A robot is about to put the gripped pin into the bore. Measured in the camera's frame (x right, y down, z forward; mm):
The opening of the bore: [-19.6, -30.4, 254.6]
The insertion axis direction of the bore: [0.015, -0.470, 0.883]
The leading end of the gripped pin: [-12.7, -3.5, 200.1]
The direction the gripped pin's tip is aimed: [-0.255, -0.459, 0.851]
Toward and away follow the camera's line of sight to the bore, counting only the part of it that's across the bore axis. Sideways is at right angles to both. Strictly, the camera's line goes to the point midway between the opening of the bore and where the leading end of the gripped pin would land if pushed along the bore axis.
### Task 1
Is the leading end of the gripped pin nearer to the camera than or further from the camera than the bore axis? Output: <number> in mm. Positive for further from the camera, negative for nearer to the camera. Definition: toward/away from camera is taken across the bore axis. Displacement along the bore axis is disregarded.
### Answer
-3.5
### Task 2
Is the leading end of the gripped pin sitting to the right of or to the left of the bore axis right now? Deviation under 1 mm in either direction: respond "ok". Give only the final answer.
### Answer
right
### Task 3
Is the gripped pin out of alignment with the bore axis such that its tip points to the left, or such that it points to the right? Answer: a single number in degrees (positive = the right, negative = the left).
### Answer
-15
